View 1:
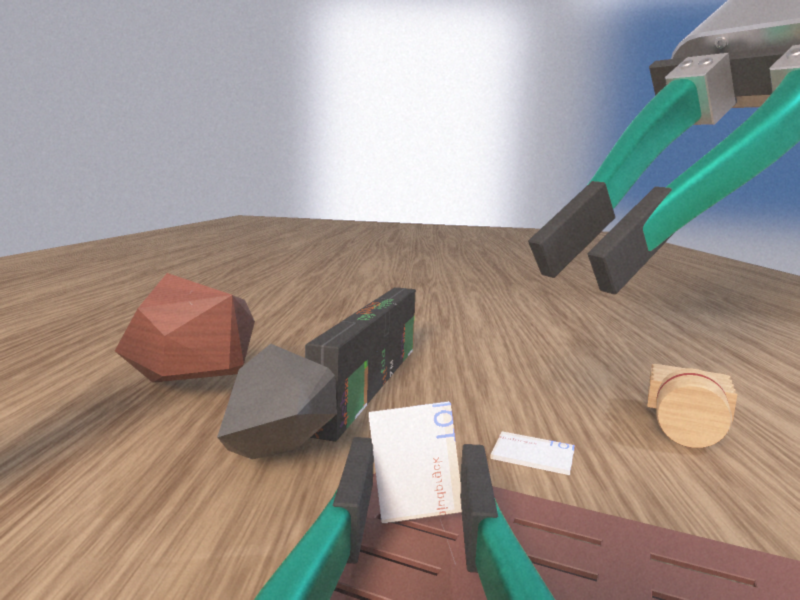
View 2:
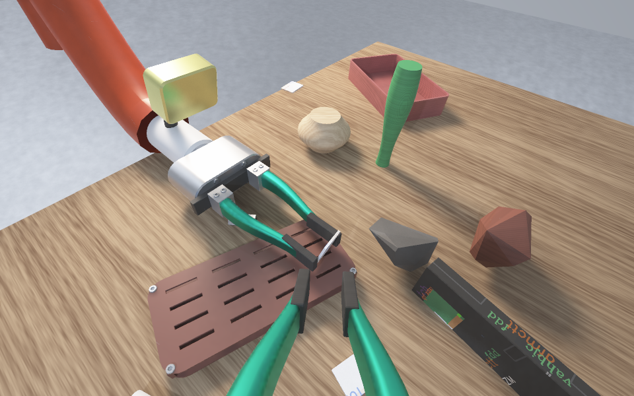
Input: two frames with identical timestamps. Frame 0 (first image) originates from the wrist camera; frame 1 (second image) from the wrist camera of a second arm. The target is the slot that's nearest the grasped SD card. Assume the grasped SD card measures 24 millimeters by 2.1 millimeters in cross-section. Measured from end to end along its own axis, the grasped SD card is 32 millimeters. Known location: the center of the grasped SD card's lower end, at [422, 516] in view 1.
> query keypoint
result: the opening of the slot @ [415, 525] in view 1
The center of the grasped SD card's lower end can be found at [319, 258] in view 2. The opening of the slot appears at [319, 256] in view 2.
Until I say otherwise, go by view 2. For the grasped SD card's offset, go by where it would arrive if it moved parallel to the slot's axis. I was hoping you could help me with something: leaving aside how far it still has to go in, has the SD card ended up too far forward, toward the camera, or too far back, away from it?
forward
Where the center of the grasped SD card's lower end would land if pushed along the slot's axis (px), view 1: [422, 523]
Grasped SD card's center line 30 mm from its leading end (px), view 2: [331, 240]

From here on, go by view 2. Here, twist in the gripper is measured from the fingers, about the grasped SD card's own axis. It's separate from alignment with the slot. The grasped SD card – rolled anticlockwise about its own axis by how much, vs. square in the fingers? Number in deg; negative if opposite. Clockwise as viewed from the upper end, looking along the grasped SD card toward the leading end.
6
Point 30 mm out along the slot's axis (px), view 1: [420, 429]

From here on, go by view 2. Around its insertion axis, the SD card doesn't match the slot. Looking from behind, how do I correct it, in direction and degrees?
Clockwise by 26°
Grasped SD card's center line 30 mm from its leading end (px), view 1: [410, 414]

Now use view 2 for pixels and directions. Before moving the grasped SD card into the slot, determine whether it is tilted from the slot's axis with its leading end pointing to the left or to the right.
Left

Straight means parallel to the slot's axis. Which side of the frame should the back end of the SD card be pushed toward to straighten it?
Left
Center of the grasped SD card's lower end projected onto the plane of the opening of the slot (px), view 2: [319, 259]
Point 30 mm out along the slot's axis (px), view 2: [321, 238]
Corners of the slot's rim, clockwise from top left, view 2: [306, 261], [330, 250], [332, 252], [308, 264]

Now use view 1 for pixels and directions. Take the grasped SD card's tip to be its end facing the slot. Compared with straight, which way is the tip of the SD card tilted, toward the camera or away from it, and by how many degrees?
Toward the camera, 12°

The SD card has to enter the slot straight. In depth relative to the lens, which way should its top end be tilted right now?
Toward the lens

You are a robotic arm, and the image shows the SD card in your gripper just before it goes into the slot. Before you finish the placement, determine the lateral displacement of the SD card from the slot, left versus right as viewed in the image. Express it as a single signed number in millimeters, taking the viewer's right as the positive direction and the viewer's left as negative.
+1.9 mm

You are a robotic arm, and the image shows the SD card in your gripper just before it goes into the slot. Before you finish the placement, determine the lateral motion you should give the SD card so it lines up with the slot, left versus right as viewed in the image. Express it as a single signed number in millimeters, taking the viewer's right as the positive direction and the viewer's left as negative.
-1.9 mm
